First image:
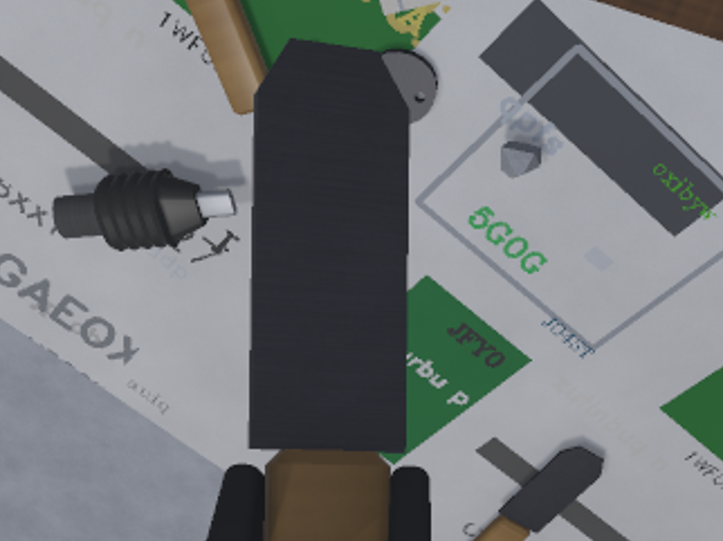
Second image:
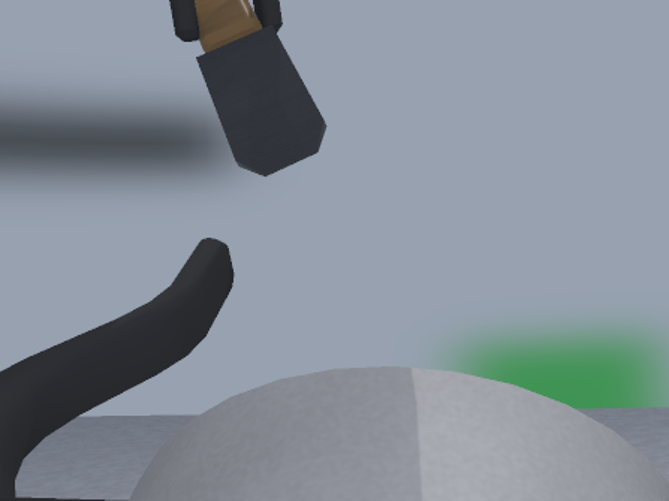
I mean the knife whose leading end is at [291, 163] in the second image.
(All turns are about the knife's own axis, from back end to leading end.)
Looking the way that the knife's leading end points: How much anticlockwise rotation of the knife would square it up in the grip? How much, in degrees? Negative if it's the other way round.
22
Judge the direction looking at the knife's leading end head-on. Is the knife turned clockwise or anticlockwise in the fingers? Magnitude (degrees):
22° anticlockwise
